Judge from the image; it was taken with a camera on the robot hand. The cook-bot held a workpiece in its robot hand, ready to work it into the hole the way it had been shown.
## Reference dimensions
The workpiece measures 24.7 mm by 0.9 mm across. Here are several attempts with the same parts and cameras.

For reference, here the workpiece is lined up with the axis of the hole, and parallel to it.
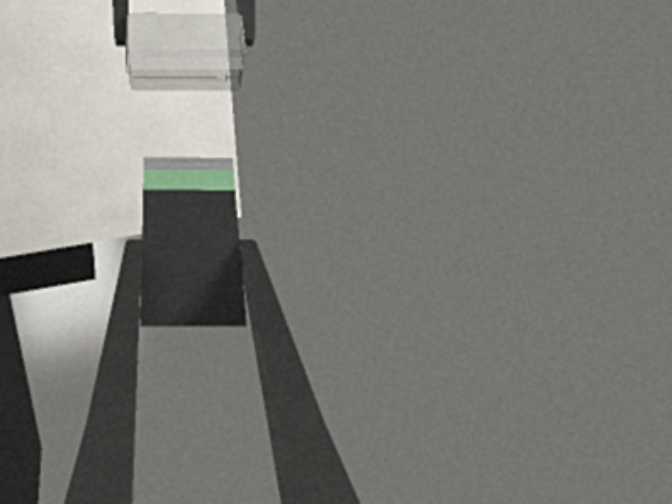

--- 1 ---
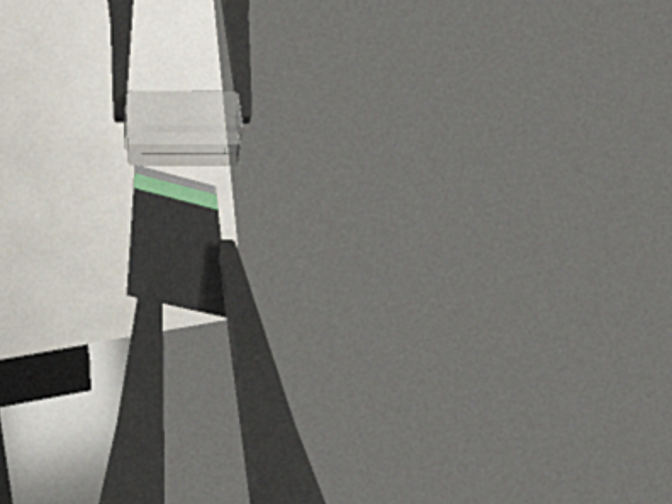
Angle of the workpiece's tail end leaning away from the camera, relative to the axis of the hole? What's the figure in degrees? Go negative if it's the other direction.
-11

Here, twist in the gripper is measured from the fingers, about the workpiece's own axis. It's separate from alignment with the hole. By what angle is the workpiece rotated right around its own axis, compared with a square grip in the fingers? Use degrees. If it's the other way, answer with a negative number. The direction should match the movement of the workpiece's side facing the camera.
19

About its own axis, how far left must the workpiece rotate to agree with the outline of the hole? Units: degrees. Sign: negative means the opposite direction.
19

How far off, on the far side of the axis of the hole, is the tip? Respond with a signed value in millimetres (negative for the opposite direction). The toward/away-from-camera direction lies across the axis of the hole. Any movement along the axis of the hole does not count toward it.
-4

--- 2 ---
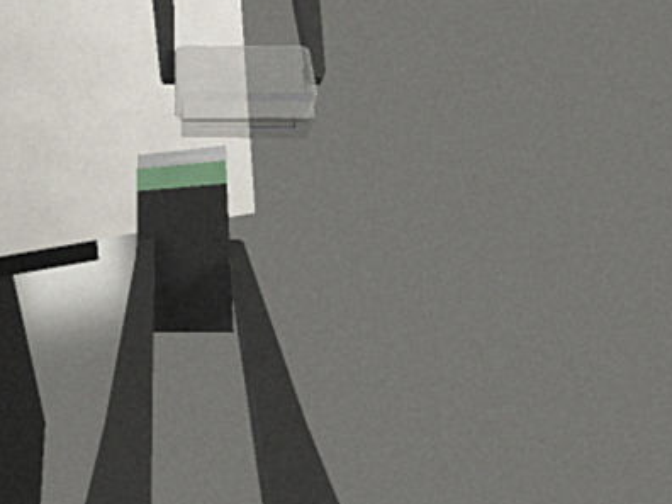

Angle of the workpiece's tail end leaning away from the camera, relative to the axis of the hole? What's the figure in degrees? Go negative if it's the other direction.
13

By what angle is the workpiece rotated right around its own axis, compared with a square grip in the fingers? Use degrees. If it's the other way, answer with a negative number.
-21

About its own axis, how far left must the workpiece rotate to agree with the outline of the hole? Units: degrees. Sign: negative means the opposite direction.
-21

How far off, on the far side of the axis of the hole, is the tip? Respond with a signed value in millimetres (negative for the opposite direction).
4
